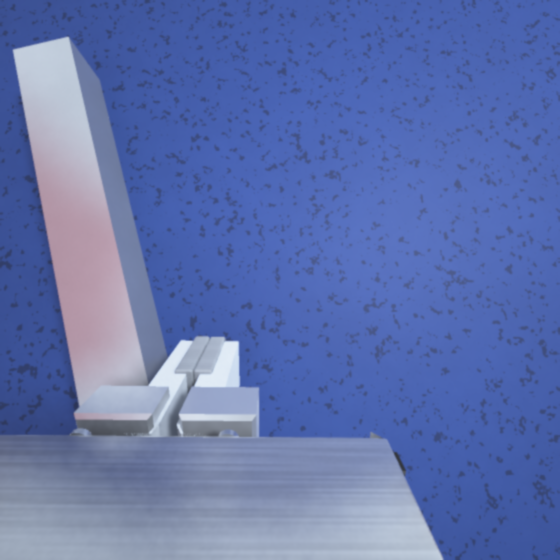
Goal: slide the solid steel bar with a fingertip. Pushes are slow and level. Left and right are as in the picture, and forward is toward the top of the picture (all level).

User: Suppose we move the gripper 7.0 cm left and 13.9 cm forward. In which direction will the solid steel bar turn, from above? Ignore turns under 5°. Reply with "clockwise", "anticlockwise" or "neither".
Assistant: neither

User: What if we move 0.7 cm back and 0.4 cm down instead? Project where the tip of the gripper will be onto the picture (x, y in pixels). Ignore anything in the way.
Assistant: (212, 377)

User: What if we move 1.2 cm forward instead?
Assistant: (212, 333)

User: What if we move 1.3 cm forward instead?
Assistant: (213, 332)

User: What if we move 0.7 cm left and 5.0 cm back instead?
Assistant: (189, 488)

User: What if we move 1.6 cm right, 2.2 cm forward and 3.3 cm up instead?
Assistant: (237, 306)
